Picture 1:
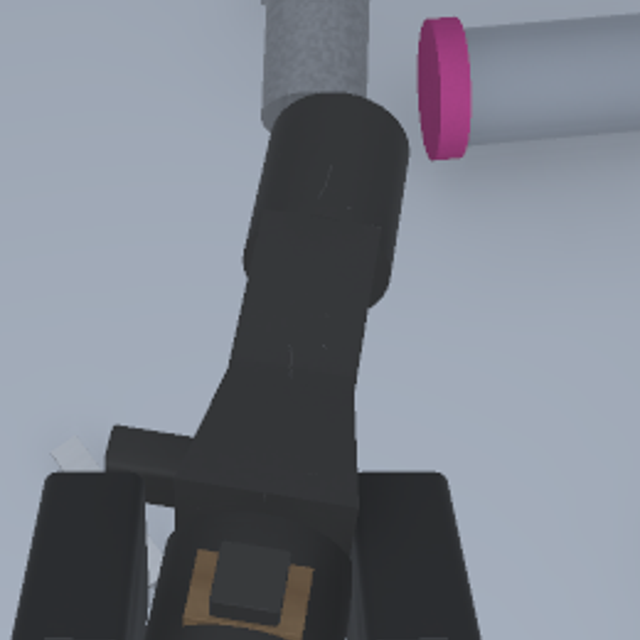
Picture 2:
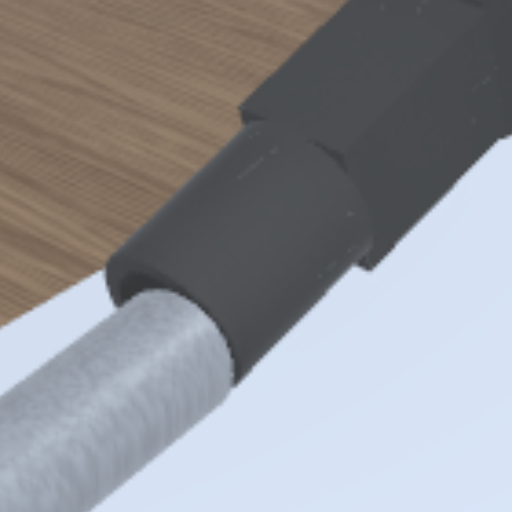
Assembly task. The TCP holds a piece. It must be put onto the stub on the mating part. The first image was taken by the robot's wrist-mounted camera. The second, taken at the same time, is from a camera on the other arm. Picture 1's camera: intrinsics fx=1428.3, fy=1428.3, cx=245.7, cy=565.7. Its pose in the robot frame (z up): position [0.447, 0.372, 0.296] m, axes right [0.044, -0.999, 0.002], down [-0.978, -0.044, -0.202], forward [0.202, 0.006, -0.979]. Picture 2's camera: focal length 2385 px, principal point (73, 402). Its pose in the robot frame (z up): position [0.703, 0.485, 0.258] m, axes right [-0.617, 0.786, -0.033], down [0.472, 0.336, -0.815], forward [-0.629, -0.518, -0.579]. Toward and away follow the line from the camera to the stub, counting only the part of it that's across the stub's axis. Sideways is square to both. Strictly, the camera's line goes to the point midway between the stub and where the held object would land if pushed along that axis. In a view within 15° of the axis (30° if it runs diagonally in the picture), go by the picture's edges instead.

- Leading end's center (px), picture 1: (339, 146)
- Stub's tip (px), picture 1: (313, 119)
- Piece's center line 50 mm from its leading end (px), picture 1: (281, 454)
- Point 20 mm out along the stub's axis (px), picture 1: (308, 261)
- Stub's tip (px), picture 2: (176, 351)
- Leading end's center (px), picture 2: (170, 324)
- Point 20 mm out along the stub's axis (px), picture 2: (288, 264)
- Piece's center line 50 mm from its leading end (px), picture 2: (468, 26)
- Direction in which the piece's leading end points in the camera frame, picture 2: [-0.67, 0.66, -0.34]
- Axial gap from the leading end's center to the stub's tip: 3.7 mm
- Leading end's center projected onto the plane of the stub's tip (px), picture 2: (148, 341)
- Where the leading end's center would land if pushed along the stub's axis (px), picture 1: (340, 120)
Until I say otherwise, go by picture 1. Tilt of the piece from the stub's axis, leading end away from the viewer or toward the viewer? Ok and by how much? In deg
Away, 19°
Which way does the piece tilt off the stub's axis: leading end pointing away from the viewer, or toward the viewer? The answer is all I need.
Away
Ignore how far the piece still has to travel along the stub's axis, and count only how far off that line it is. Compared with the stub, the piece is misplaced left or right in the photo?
Right
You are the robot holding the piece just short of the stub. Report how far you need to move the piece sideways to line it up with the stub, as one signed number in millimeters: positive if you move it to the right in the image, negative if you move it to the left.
-3.5 mm
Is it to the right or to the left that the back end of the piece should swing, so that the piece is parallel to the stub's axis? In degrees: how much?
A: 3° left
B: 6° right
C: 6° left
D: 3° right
B
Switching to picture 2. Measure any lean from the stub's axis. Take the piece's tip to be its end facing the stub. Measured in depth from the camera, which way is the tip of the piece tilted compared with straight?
Away from the camera
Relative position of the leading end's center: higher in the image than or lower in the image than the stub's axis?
Higher
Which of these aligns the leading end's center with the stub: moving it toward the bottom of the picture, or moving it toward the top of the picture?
Down
